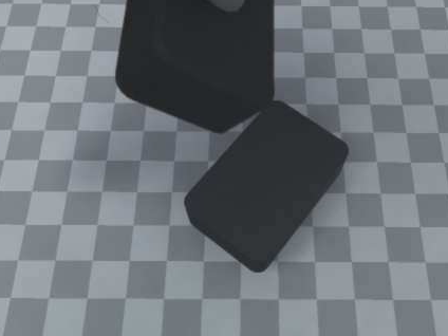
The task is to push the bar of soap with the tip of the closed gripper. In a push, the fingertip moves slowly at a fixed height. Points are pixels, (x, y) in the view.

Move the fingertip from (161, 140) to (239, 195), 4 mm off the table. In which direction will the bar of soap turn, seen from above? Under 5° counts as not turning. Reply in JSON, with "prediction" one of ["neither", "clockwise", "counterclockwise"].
{"prediction": "counterclockwise"}
